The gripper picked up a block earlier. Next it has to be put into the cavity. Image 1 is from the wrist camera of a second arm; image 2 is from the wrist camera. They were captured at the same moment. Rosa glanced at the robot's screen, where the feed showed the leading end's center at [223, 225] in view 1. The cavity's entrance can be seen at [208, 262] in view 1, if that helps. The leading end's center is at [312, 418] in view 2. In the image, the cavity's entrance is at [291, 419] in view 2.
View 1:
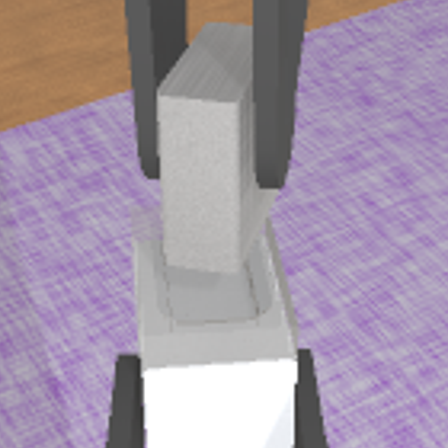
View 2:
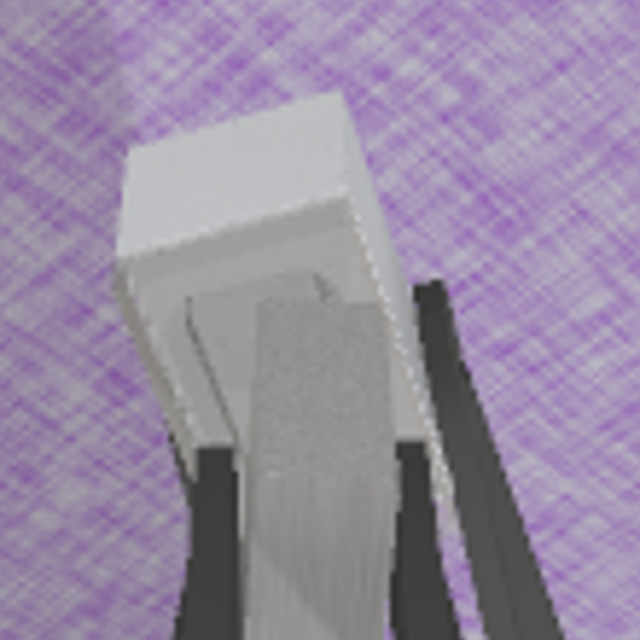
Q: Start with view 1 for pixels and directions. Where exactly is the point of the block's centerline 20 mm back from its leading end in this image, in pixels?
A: [221, 79]
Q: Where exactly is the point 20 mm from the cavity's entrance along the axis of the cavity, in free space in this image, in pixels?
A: [204, 119]
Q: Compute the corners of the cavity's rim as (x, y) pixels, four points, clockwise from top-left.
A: [160, 220], [240, 215], [261, 309], [171, 315]
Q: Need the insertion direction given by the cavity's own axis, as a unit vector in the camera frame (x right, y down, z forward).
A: [0.01, 0.80, 0.59]
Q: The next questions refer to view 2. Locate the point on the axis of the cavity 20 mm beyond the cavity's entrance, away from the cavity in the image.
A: [293, 575]
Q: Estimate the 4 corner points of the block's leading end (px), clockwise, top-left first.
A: [256, 296], [387, 303], [363, 532], [241, 527]
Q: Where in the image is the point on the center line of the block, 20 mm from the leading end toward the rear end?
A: [316, 582]
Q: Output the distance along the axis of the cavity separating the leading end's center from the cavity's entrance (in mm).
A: 4.0 mm
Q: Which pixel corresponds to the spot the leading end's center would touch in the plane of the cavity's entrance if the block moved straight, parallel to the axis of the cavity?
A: [311, 390]
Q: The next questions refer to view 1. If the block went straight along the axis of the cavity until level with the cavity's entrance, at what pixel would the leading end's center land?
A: [224, 252]
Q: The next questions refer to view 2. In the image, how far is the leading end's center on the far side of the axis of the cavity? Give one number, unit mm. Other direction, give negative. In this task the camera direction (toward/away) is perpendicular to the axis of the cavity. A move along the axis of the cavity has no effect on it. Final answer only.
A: -2.7
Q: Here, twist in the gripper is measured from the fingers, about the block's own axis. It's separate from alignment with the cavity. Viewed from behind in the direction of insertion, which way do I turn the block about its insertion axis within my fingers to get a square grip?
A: Anticlockwise
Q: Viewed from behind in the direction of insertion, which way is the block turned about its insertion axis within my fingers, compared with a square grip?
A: Clockwise
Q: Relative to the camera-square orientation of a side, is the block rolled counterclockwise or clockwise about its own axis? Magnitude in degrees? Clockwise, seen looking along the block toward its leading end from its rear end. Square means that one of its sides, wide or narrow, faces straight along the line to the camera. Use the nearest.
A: clockwise, 5.2°
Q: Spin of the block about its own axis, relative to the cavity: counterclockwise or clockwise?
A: clockwise
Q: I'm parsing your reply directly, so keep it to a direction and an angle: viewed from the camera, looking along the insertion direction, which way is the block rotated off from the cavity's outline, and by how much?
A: clockwise 21.5°
